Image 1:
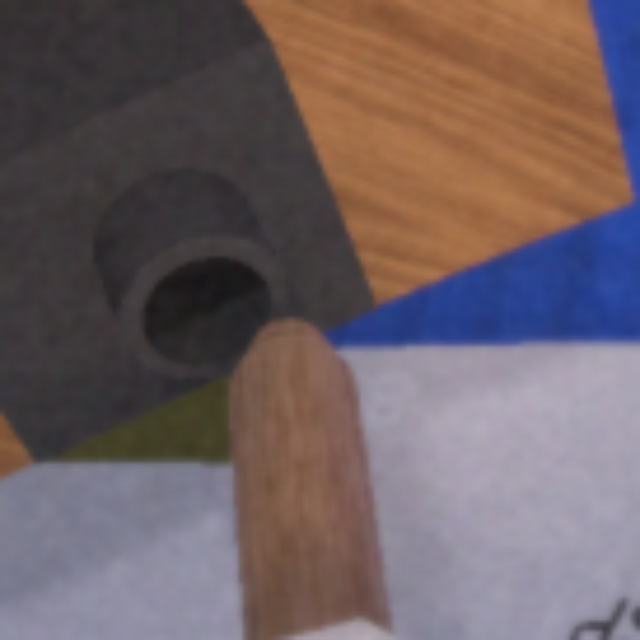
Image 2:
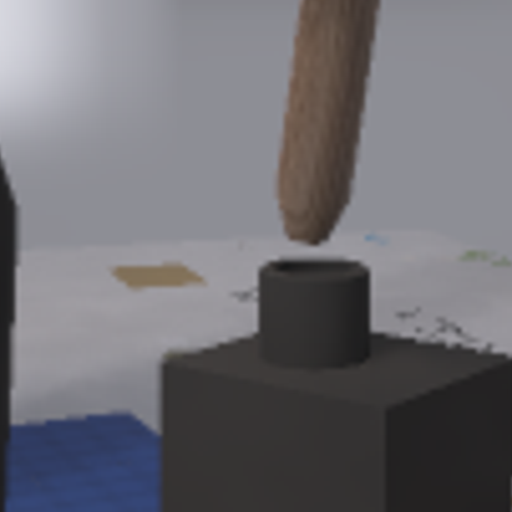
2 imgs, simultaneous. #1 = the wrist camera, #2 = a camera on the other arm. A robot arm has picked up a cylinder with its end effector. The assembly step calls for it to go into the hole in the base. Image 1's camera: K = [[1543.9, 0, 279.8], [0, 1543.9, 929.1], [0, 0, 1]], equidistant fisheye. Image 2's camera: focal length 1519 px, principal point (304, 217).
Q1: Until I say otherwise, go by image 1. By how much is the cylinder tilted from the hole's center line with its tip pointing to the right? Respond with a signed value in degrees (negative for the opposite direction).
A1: 11.6
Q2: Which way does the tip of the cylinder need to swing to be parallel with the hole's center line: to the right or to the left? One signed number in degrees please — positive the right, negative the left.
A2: -11.6
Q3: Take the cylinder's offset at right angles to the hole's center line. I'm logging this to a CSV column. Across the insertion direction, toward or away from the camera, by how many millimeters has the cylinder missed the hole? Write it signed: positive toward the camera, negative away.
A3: -5.0
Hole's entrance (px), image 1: (207, 312)
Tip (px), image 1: (287, 345)
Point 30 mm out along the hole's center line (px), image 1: (296, 520)
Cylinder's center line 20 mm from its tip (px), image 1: (302, 488)
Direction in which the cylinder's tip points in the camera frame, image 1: [-0.06, -0.85, 0.52]
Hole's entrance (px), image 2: (314, 266)
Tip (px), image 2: (306, 237)
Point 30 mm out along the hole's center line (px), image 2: (316, 60)
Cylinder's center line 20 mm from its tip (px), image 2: (324, 109)
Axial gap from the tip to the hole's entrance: 3.1 mm
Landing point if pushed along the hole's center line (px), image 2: (306, 257)
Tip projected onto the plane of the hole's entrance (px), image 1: (278, 327)
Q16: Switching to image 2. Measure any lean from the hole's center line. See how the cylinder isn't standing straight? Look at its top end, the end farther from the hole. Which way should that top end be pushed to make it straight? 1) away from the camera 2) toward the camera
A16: 1
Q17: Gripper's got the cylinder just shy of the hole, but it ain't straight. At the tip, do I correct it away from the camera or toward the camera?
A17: Toward
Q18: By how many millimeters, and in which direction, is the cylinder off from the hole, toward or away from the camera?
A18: 7.3 mm away from the camera
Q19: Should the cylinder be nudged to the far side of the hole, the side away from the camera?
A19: No
